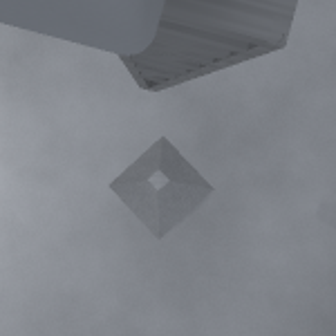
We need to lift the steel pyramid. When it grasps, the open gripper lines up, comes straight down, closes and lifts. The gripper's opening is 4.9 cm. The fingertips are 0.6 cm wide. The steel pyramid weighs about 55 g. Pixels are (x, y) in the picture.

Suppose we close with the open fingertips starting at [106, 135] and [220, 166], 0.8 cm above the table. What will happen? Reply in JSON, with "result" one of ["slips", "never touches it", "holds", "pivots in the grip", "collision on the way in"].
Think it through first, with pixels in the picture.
Way in: clear.
The fingers overlap it by 0.2 cm from their tips.
They meet a corner or a slope.
That's too steep for friction to hold.
Answer: {"result": "slips"}
